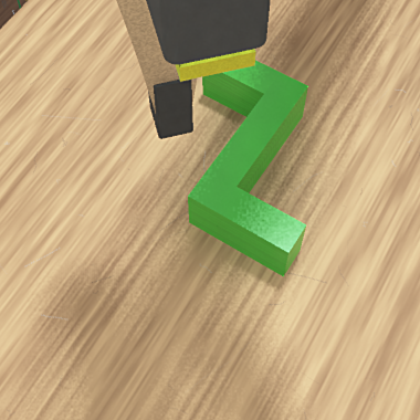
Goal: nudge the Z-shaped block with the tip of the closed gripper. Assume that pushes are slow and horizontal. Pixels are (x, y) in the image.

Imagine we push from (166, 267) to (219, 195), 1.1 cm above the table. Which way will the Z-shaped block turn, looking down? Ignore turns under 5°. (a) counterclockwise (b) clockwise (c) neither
c
